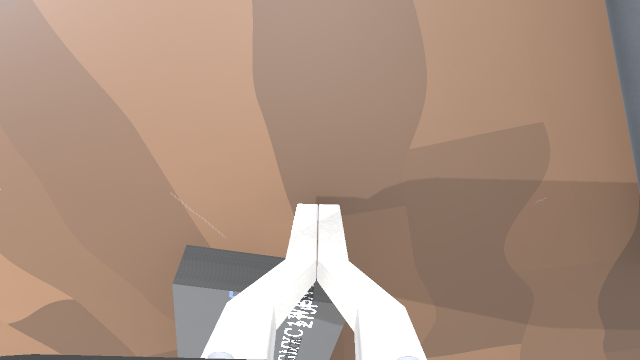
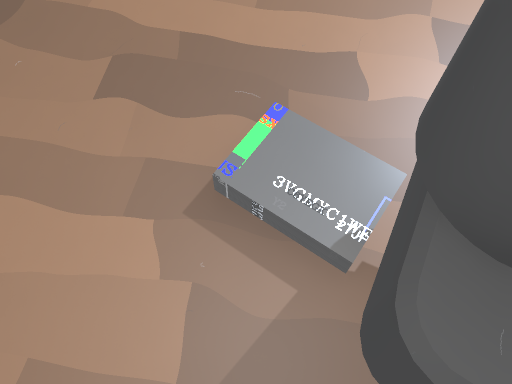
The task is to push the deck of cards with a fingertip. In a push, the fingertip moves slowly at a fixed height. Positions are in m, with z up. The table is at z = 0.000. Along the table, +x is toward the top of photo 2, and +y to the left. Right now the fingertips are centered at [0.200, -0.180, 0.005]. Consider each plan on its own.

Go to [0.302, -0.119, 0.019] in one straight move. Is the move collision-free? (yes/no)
no

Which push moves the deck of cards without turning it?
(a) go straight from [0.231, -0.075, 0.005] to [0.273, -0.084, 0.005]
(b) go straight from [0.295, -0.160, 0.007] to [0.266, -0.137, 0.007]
(b)

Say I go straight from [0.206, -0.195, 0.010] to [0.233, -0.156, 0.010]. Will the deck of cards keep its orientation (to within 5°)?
Yes.
